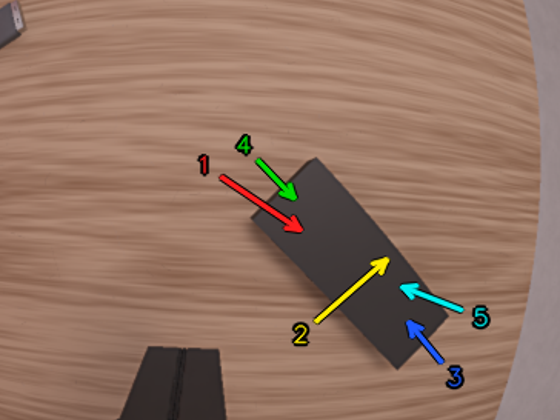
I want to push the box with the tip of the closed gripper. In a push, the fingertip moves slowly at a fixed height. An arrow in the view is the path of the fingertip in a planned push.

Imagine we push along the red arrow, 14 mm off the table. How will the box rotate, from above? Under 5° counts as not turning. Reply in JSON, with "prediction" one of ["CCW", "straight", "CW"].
{"prediction": "straight"}
